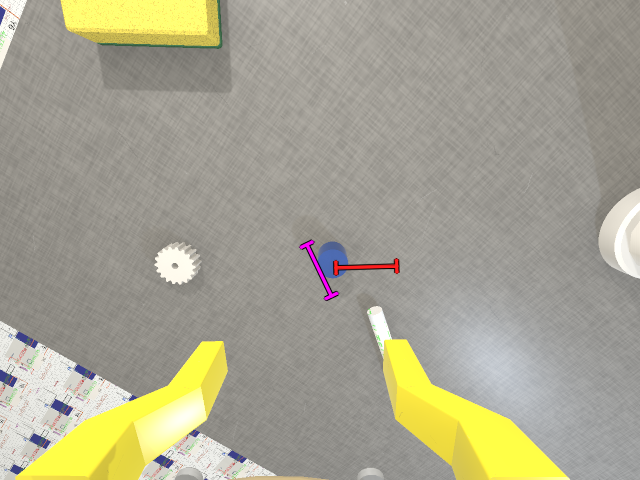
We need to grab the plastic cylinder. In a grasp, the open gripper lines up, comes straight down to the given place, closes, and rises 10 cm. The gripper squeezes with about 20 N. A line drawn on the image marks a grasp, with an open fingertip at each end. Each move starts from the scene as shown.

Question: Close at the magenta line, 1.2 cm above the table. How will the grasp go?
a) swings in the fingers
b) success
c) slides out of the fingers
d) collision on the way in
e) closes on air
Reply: c

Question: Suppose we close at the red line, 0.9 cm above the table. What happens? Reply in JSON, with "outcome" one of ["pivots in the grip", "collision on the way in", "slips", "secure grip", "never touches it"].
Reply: {"outcome": "collision on the way in"}
